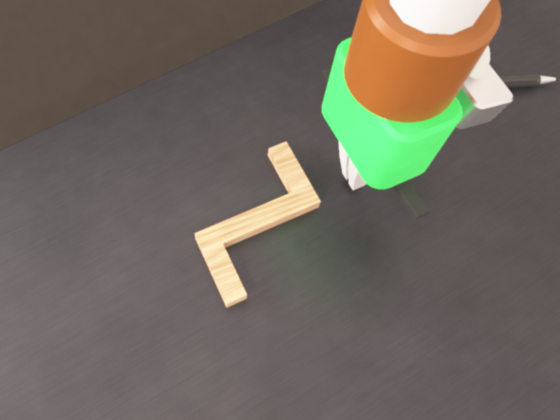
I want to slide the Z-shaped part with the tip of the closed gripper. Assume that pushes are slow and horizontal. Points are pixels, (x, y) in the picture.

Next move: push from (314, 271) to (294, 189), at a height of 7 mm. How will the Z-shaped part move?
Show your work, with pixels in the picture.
In the picture, it goes mostly up.
The center of mass is at (258, 219).
The push's line passes right of the center of mass.
Pushing up, right of the center of mass, turns it counterclockwise.
Answer: It slides, and turns counterclockwise by about 20° (seen from above).
